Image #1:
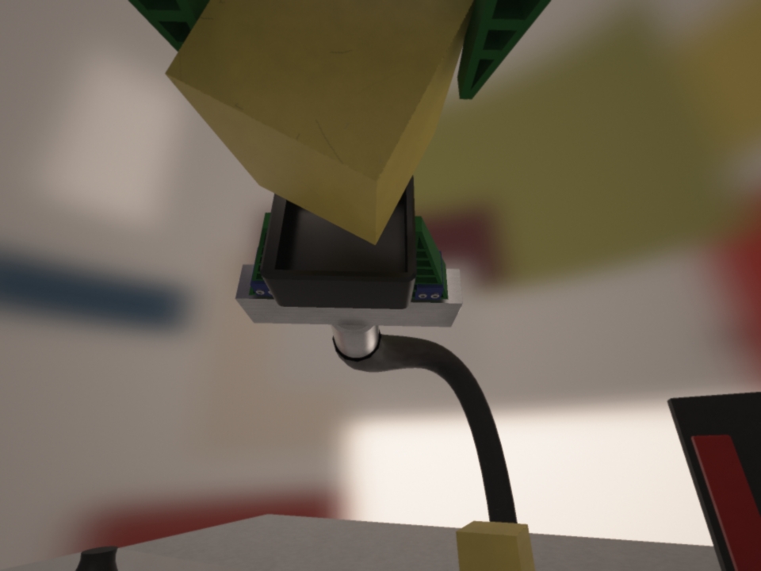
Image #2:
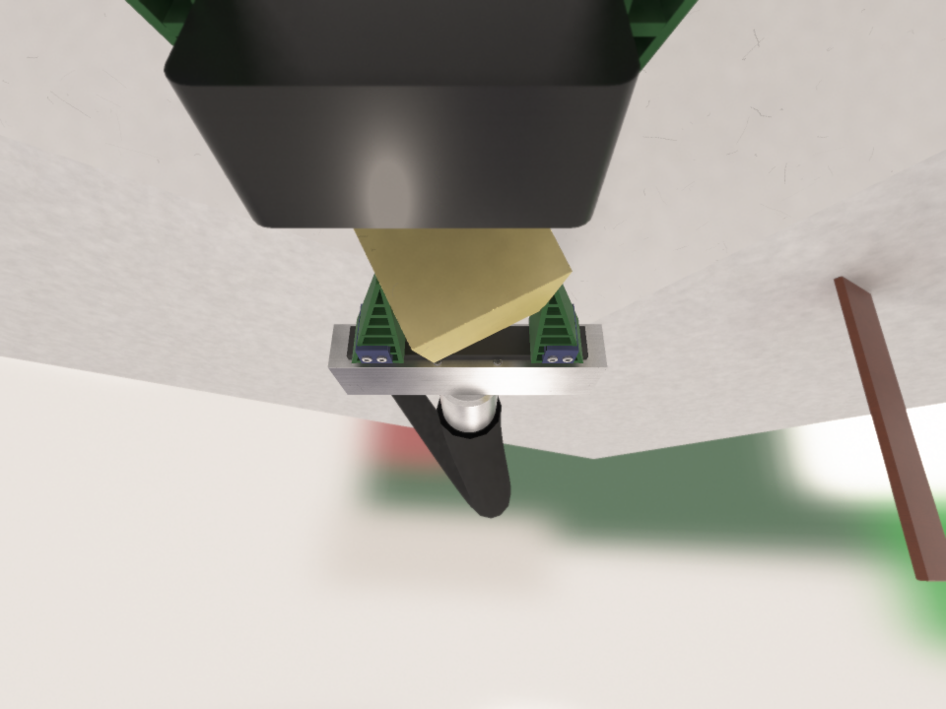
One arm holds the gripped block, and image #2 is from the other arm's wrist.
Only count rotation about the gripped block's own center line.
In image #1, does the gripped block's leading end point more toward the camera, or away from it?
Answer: away

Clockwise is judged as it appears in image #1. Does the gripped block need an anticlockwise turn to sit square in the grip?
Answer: yes
